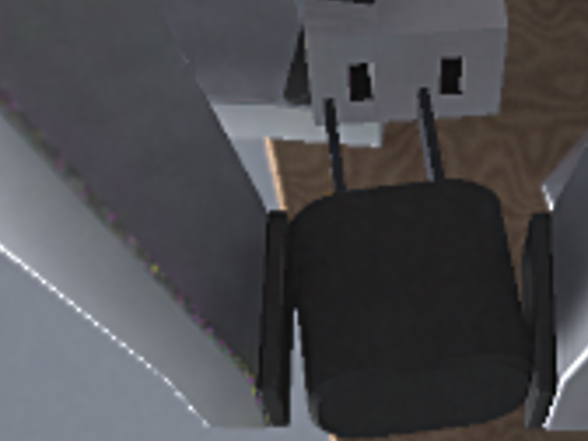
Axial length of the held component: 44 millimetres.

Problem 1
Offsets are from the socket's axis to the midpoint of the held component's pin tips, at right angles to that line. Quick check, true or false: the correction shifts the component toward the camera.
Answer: False
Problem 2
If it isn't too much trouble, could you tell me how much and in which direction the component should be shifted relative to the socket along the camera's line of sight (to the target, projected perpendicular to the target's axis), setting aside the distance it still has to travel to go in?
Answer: 2 mm away from the camera
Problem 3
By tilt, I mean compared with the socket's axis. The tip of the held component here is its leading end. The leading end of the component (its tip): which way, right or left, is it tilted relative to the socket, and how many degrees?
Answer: Left, 3.1°
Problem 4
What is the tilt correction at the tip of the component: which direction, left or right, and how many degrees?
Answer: Right, 3.1°
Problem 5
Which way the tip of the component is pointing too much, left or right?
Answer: It points too much to the left.
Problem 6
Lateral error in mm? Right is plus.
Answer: -5 mm
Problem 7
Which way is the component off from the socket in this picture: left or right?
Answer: left
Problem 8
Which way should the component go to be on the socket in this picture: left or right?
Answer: right
